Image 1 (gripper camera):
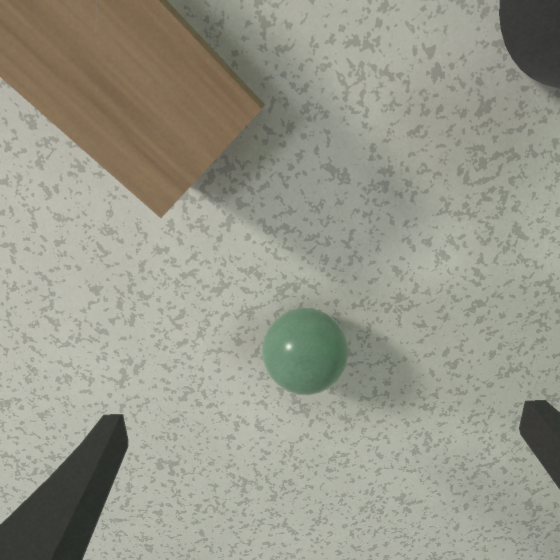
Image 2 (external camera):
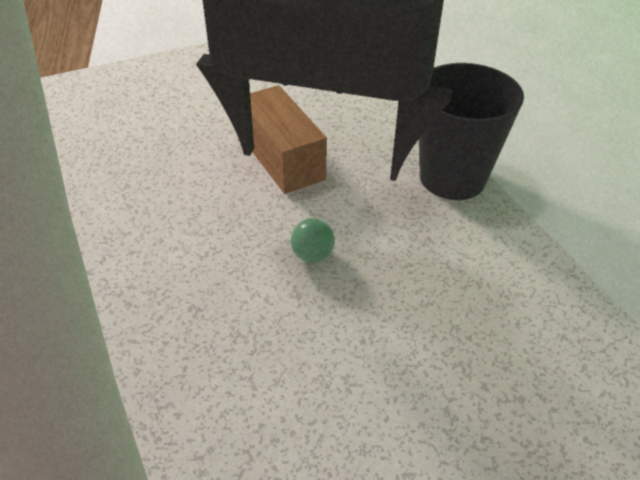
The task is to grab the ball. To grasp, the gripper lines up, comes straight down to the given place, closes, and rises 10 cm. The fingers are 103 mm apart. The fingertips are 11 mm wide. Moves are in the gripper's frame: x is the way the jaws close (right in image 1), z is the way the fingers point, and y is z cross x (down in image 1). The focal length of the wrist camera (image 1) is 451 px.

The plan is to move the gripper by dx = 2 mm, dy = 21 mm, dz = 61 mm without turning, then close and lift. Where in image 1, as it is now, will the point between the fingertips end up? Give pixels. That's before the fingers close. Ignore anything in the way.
[313, 361]

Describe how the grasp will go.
It's held firmly, and lifts cleanly.

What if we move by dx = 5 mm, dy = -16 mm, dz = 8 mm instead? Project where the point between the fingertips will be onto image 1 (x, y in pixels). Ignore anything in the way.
[341, 350]

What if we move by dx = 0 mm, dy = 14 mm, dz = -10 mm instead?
[327, 490]

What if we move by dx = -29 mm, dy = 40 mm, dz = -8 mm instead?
[221, 559]

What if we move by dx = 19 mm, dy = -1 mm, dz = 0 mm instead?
[396, 414]

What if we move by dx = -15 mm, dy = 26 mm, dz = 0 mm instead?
[268, 497]

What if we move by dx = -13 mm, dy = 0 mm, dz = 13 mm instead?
[274, 391]
